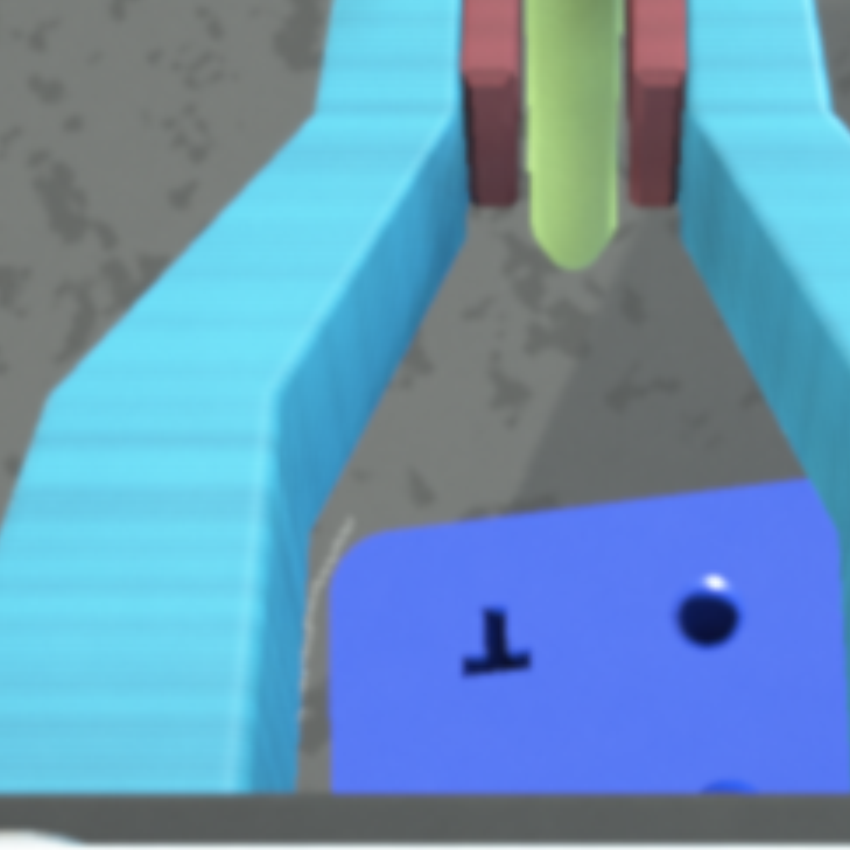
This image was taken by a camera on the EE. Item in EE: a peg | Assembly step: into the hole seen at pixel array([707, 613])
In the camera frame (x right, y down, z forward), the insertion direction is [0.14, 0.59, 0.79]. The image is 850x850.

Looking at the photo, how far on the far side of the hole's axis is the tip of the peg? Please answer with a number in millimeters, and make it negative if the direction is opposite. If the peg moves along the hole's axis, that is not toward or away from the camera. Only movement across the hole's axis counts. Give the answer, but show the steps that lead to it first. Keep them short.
Tip at (573, 245), hole at (707, 613)
Gap along the axis ≈ 79.1 mm
Pushed straight in, it lands at (708, 690)
Its miss has a component of 73.4 px closer to the camera
Scale that way ≈ 11.4 px/mm
Offset = 73.4 / 11.4 = 6.4 mm
Final answer: -6.4

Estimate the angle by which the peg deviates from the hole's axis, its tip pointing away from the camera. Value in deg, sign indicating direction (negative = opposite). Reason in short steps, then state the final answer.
Tip at (573, 245)
20 mm back along its center line: (573, 71)
If it were straight, that would be at (521, 72)
The difference has a component of 12.3 px closer to the camera
At about 15.21 px/mm, that's 12.3 / 15.21 = 0.8 mm
Its rear end leans asin(0.8 / 20) = 2° that way, so its tip points farther from the camera
Final answer: 2

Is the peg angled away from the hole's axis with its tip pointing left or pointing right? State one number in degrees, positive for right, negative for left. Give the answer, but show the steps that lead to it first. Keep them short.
Tip at (573, 245)
20 mm back along its center line: (573, 71)
If it were straight, that would be at (521, 72)
The difference has a component of 50.4 px right
At about 18.17 px/mm, that's 50.4 / 18.17 = 2.8 mm
Its rear end leans asin(2.8 / 20) = 8° that way, so its tip points left
Final answer: -8

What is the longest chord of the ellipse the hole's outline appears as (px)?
62

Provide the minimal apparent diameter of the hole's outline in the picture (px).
60

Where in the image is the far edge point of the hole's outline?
(699, 585)

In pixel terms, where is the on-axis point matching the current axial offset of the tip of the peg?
(575, 150)
